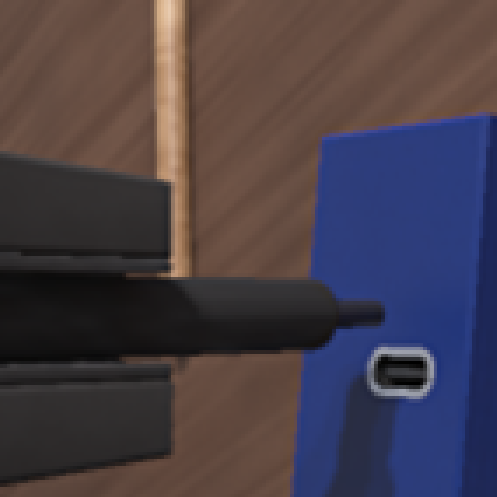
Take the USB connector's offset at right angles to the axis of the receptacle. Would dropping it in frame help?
Yes
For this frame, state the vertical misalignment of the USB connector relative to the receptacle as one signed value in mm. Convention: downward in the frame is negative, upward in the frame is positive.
+4.9 mm
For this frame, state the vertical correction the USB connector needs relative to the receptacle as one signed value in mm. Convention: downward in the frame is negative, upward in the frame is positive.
-4.9 mm
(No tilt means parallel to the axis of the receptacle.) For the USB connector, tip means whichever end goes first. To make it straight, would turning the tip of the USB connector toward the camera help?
Yes
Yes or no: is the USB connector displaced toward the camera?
No
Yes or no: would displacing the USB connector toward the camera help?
Yes
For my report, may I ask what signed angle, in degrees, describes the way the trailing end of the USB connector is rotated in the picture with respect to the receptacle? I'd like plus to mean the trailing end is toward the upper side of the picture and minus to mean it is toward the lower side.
-5.5°
